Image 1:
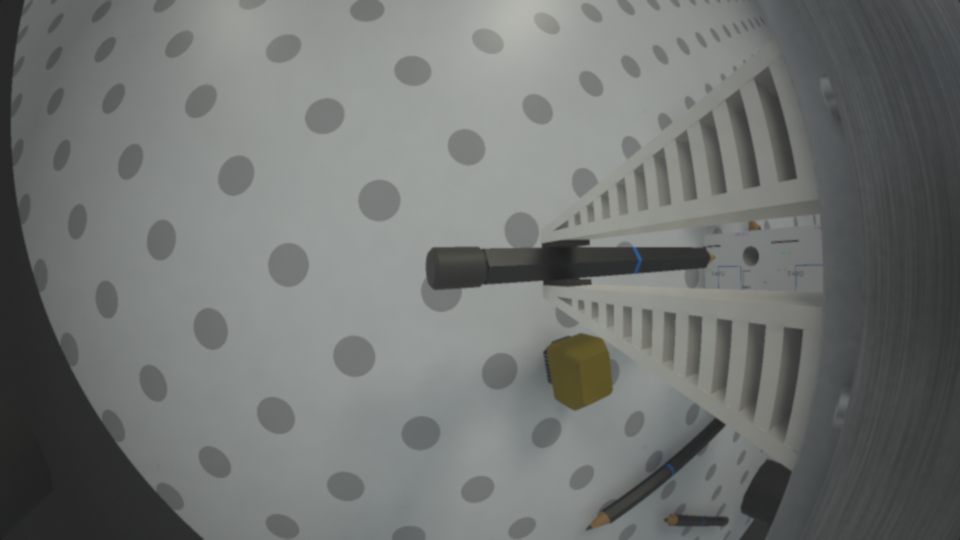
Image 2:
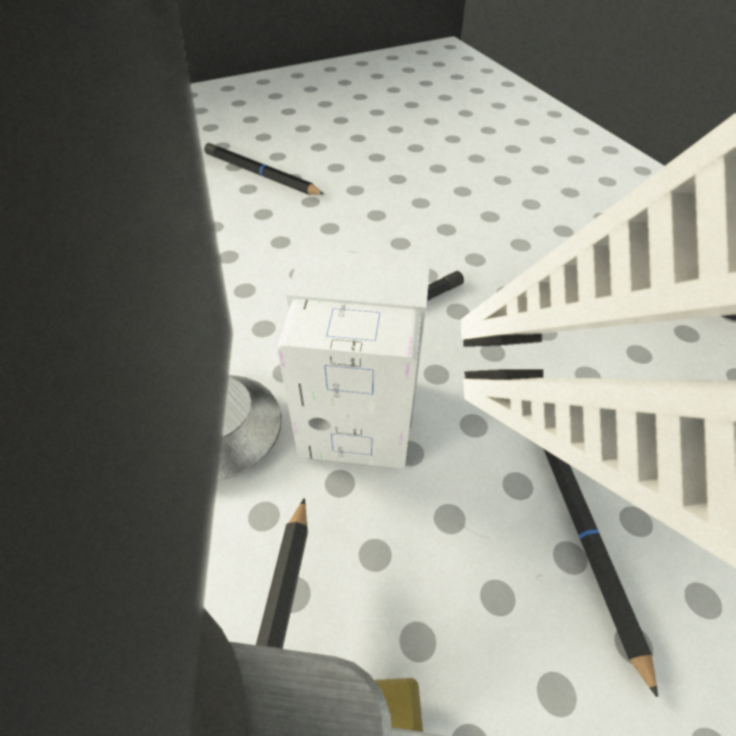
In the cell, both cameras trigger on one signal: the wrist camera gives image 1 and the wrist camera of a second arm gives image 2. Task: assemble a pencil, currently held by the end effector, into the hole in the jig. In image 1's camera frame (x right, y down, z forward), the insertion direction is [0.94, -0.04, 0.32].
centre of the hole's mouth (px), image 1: (750, 256)
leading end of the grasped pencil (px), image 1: (714, 257)
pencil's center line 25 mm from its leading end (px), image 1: (690, 258)
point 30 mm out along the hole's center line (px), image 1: (727, 257)
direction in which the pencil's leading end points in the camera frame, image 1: [0.92, -0.04, 0.40]
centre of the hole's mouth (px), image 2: (319, 424)
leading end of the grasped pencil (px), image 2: (304, 498)
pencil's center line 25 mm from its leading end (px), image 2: (291, 551)
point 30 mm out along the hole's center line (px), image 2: (307, 478)
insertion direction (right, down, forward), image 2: [0.12, -0.76, 0.64]
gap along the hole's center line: 38.6 mm
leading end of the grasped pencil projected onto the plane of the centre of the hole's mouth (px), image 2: (319, 427)
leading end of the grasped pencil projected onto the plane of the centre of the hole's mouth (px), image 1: (746, 256)

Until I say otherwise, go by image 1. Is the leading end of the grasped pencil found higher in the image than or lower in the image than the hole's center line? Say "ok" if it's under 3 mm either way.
ok

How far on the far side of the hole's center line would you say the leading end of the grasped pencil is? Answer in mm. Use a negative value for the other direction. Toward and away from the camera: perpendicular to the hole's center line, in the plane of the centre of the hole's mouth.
3.0

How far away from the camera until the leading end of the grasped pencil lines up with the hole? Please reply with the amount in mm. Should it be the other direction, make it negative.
-3.0

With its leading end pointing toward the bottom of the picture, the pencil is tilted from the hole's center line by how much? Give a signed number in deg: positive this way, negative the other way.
0

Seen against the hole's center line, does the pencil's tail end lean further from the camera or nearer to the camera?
nearer

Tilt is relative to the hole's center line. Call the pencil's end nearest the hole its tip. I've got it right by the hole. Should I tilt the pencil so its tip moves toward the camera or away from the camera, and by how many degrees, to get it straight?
Tip toward the camera, 4°
